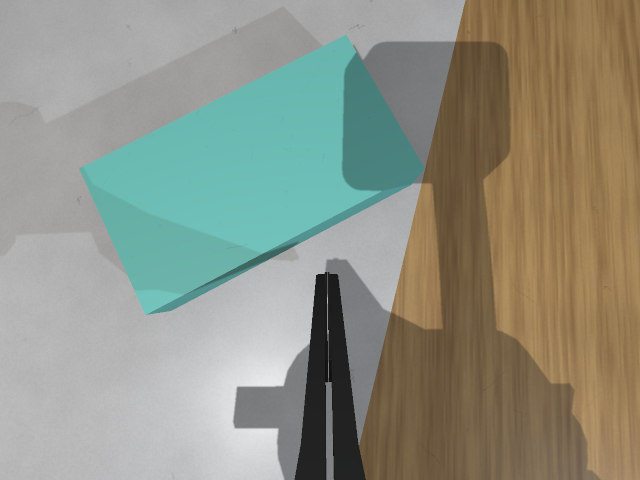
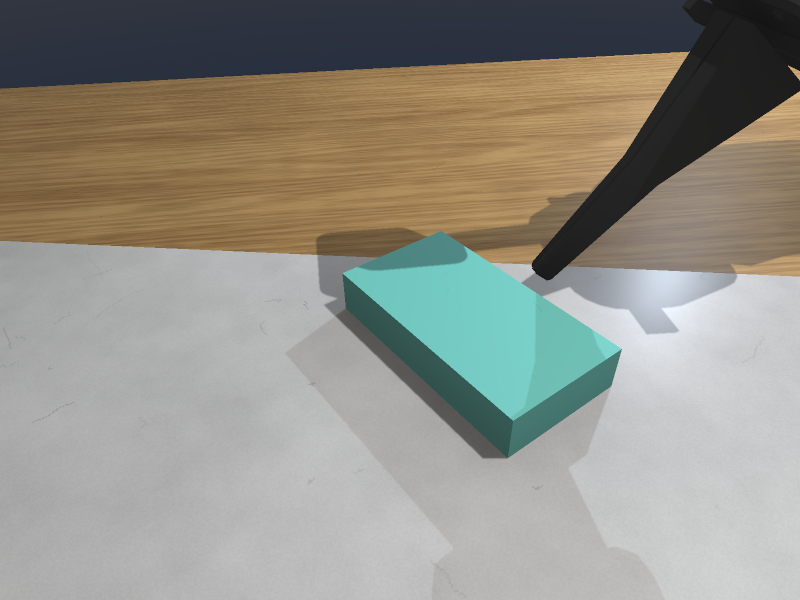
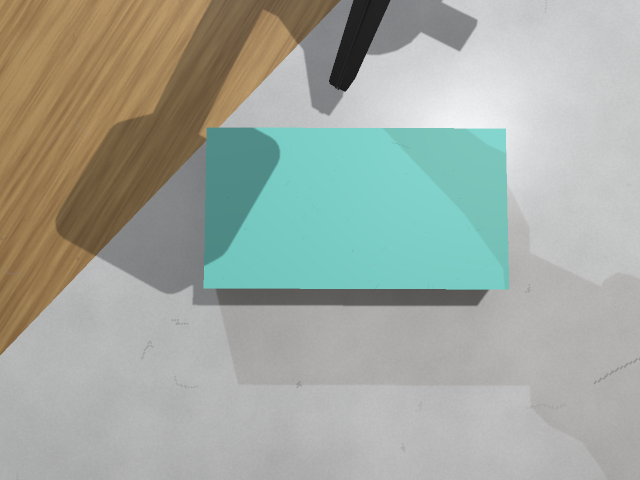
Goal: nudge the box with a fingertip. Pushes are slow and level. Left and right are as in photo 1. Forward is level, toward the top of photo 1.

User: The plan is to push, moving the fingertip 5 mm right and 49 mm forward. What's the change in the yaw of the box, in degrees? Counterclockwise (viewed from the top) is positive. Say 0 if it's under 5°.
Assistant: 25
